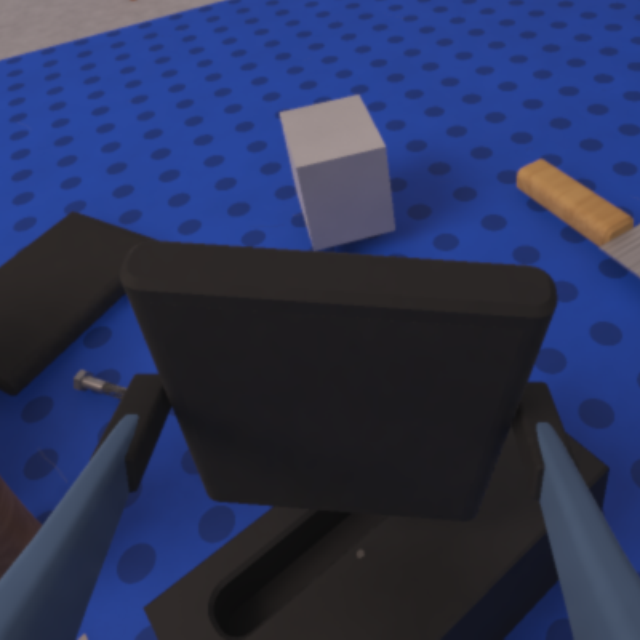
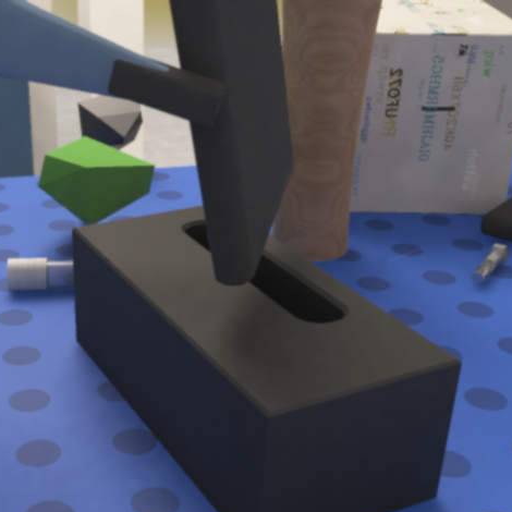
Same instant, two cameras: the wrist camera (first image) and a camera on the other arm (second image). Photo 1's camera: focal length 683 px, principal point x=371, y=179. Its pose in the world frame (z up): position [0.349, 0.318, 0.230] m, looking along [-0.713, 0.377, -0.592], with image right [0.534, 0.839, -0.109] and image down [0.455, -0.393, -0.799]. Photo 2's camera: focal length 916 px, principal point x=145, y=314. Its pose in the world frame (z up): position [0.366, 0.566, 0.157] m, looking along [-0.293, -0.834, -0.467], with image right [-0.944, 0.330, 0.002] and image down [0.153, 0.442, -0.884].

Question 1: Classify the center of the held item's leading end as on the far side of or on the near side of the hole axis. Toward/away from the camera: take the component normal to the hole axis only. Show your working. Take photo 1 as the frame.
Photo 1: bottom at x=342, y=492, hole at x=336, y=523
Photo 2: bottom at x=258, y=220, hole at x=257, y=265
Let g be the gap along the axis, d the offset away from photo 1's camera, and s the offset to the right in photo 1
s ≈ 3.6 mm
In photo 1 it looks 6.3 mm out along the axis: 0.47 g + 0.88 d - 0.02 s = 6.3
In photo 2 it looks 12.7 mm out along the axis: 0.91 g + 0.08 d - 0.41 s = 12.7
Solving: g = 15.7 mm, d = -1.1 mm
Answer: near side
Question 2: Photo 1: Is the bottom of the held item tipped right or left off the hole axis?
left
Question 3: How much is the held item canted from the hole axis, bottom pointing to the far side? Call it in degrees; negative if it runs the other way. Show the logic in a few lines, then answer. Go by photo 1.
Bottom at x=342, y=492
50 mm back along its center line: x=340, y=404
If it were straight, that would be at x=311, y=372
The difference has a component of 35.7 px to the near side
At about 3.81 px/mm, that's 35.7 / 3.81 = 9.4 mm
Its rear end leans asin(9.4 / 50) = 11° that way, so its bottom points to the far side
Answer: 11
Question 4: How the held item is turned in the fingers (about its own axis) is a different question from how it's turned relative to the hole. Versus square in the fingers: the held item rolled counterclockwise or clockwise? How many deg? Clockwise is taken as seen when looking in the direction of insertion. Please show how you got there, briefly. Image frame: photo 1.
Across its bottom, its midline runs from x=213, y=482 to x=472, y=503
Square in the fingers, that would run from x=212, y=490 to x=471, y=495
So it's rolled about 3° clockwise
Answer: clockwise, 3 degrees
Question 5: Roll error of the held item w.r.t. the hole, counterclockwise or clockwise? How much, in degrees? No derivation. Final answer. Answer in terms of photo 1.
clockwise, 43 degrees
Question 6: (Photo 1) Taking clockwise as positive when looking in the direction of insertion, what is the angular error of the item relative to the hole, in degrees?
43°
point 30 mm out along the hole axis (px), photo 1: x=319, y=463
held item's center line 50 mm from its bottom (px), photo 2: x=236, y=48
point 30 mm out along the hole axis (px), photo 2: x=263, y=168
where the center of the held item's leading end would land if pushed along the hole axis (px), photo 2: x=255, y=270
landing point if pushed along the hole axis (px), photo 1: x=349, y=522
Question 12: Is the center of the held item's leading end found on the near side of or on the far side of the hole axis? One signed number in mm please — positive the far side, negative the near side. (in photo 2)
-3.8
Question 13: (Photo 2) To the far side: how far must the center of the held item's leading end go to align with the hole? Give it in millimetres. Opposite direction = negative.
3.8
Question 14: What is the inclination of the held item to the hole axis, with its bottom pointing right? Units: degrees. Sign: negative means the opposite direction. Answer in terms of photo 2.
10
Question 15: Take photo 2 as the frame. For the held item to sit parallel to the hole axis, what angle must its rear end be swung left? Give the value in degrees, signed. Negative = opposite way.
-10
